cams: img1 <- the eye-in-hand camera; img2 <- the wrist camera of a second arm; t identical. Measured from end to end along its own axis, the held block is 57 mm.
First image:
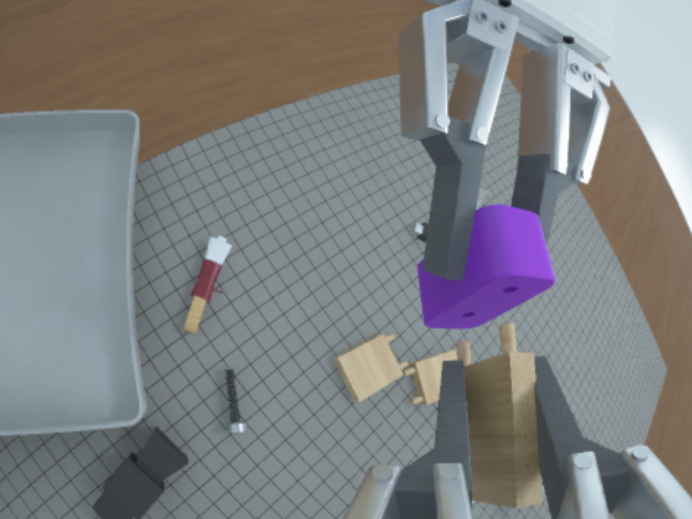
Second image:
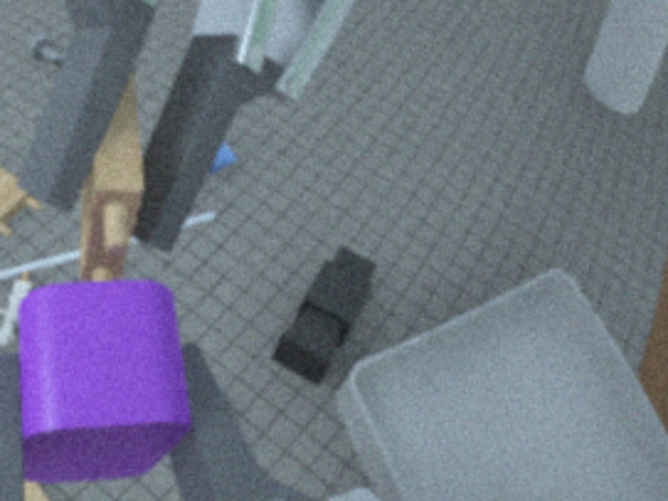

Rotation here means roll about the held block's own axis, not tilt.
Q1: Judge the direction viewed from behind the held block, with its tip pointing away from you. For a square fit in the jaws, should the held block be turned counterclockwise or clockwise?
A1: counterclockwise
